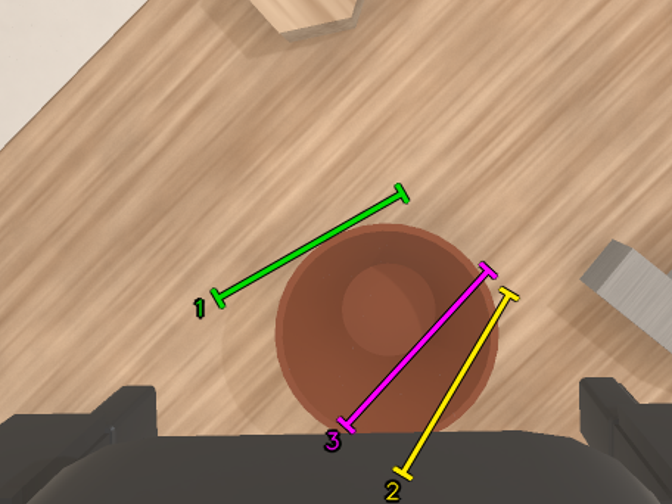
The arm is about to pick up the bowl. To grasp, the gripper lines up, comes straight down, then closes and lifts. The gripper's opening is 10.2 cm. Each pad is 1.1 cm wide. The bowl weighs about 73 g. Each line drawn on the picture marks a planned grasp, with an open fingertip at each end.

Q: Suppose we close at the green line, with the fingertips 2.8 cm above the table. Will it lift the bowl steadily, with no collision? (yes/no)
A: no
